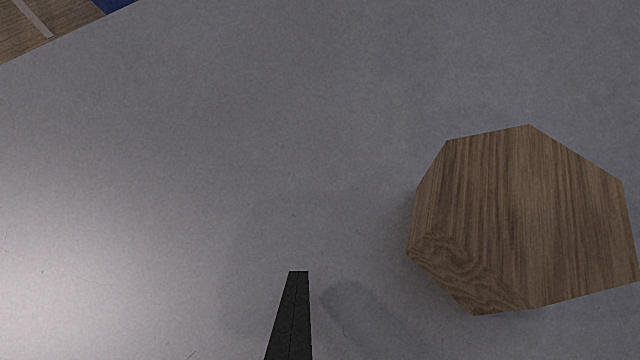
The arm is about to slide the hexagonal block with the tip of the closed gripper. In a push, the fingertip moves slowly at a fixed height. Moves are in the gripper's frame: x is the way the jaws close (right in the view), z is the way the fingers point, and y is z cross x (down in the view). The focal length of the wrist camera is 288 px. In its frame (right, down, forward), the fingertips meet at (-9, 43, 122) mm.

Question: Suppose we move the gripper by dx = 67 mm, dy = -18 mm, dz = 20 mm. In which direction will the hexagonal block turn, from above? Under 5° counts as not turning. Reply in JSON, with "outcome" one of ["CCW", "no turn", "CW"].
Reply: {"outcome": "CW"}

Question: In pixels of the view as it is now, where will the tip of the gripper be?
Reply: (444, 220)

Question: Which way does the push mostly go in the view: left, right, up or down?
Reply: right

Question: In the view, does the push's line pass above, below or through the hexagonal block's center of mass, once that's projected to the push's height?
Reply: Above it

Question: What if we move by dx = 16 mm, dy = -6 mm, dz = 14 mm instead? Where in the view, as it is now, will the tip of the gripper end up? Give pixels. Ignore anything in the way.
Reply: (335, 249)
